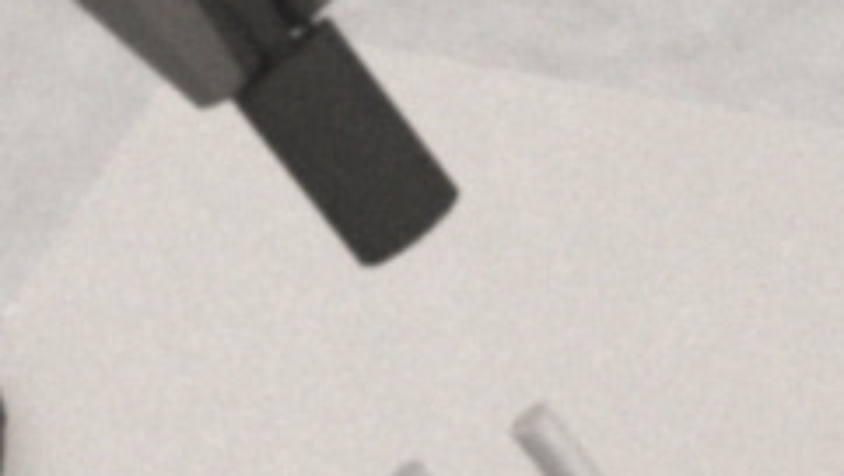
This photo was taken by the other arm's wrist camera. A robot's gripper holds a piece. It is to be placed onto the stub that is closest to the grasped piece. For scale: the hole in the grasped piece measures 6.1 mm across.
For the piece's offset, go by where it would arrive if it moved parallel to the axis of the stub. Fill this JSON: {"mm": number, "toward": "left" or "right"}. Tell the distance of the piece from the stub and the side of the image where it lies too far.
{"mm": 2, "toward": "right"}
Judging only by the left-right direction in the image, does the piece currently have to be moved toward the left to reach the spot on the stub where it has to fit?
Yes
